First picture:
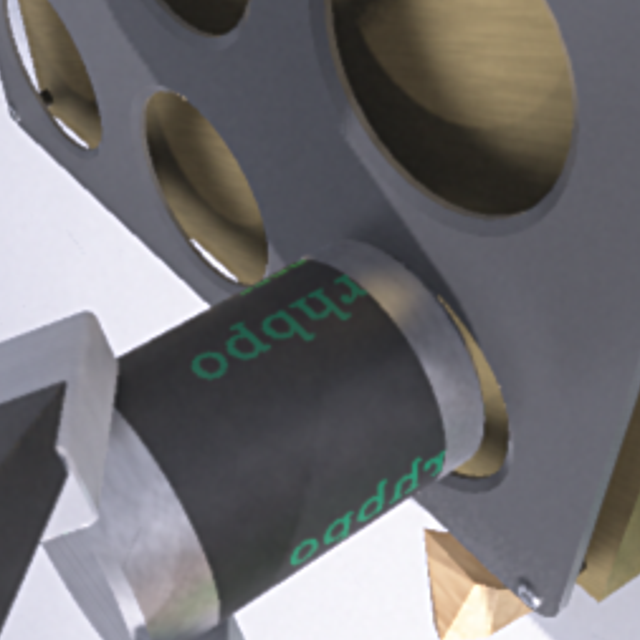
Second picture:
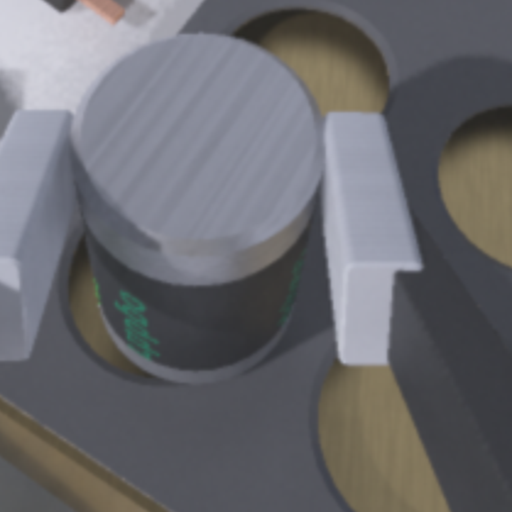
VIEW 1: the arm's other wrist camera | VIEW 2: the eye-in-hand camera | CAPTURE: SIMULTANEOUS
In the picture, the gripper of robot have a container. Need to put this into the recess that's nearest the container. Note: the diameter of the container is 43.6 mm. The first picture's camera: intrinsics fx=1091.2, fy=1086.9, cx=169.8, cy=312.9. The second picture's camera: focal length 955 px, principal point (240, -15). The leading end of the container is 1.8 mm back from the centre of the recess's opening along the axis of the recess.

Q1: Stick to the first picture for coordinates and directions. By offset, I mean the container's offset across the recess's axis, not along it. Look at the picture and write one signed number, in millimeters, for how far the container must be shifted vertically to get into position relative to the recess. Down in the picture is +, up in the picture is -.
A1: +4 mm

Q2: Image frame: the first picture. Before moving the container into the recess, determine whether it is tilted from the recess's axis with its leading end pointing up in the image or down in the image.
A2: Down

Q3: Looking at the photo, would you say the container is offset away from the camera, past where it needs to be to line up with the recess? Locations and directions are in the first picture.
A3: No

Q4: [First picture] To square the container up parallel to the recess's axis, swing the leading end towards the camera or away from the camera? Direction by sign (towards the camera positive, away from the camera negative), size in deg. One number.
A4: 1
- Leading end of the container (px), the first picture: (399, 349)
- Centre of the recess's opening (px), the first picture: (404, 371)
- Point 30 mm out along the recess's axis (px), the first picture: (271, 459)
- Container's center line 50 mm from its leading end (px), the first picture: (156, 493)
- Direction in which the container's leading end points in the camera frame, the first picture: [0.83, -0.44, 0.34]
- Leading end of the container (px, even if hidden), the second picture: (197, 285)
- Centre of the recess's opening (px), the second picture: (169, 271)
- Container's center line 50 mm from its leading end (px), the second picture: (198, 177)
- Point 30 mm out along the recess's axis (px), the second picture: (160, 211)
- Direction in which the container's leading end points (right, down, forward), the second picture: [-0.04, 0.64, 0.77]
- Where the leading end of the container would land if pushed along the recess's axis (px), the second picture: (197, 288)
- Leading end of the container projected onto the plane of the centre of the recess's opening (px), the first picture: (407, 344)
